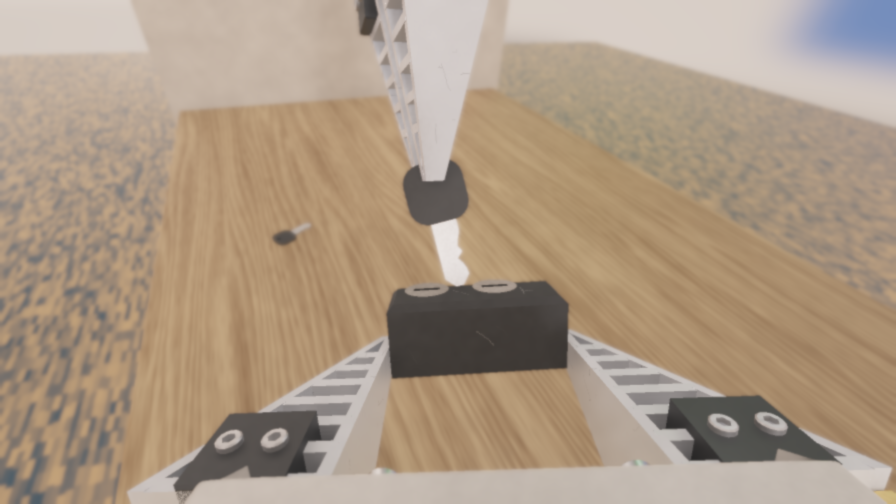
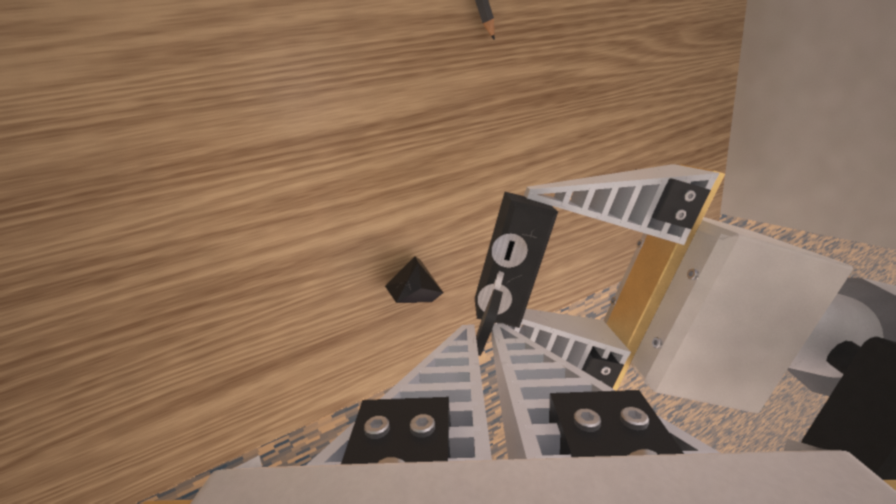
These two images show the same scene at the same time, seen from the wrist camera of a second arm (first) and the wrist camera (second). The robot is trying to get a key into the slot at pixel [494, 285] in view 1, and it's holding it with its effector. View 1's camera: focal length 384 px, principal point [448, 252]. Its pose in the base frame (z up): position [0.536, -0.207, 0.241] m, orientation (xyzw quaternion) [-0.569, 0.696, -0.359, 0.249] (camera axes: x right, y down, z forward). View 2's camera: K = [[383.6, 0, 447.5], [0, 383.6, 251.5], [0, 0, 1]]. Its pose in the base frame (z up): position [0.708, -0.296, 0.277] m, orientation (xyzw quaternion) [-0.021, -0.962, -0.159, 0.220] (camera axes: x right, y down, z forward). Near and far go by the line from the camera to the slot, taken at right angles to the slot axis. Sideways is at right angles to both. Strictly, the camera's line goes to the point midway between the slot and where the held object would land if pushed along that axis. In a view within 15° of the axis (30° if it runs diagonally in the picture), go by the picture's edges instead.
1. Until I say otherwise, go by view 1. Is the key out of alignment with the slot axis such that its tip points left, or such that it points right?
right
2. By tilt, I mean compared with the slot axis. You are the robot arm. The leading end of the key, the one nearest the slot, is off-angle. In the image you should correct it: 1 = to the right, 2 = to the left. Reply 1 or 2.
2
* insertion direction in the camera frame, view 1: [0.05, 0.98, 0.22]
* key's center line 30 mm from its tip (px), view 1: [437, 196]
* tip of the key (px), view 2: [499, 275]
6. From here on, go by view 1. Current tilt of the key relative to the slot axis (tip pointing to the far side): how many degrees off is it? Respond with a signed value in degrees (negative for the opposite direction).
-10
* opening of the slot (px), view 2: [509, 250]
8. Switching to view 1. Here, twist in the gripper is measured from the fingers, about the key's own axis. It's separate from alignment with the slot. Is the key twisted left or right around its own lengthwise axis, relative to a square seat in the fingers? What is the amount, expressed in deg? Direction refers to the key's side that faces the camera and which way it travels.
left, 18 deg
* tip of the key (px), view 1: [460, 284]
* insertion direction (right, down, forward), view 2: [0.02, -0.32, 0.95]
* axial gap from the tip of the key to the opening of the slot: 1 mm
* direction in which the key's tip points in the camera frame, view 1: [0.25, 0.97, 0.02]
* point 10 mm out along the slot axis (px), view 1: [493, 256]
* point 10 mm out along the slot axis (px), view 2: [513, 259]
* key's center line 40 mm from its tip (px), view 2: [482, 338]
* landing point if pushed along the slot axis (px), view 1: [460, 286]
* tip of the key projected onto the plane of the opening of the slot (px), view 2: [499, 275]
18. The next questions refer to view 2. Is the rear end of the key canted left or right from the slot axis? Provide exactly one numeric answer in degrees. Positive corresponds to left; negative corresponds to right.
16
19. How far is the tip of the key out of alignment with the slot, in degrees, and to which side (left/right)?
16 degrees, right
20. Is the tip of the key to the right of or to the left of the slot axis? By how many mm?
left, 7 mm
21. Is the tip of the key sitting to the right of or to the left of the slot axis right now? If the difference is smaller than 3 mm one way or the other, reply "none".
left
